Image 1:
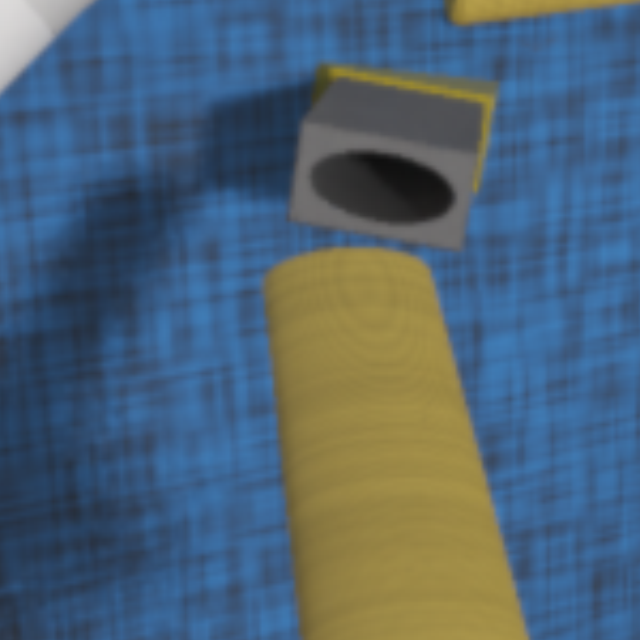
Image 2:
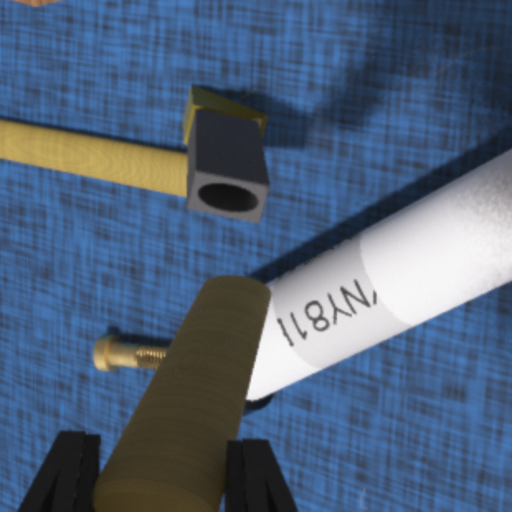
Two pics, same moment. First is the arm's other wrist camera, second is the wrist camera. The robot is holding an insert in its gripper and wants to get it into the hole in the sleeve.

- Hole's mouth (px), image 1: (382, 188)
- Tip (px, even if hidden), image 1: (346, 274)
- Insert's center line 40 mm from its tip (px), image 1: (398, 551)
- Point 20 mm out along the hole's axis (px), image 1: (368, 222)
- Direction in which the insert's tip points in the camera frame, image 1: [-0.17, -0.48, 0.86]
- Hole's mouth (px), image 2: (228, 198)
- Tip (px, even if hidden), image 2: (237, 289)
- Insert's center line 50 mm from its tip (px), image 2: (203, 375)
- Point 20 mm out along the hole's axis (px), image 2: (231, 236)
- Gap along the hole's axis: 43 mm
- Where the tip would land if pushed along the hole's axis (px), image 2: (229, 197)
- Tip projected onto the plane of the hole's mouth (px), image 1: (379, 190)
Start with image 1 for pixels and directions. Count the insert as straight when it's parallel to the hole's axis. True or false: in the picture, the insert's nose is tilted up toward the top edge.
True
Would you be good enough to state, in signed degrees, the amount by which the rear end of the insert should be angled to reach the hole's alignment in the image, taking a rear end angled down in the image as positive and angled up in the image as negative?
-17°
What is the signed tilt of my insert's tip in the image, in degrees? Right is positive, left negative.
-10°
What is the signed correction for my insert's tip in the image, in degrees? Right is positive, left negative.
10°
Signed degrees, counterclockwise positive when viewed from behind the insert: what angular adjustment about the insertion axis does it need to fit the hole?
-10
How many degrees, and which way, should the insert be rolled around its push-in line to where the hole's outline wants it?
10° clockwise.
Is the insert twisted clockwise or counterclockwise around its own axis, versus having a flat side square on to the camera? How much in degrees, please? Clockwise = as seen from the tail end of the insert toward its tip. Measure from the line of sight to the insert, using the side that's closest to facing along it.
Clockwise, 9 degrees
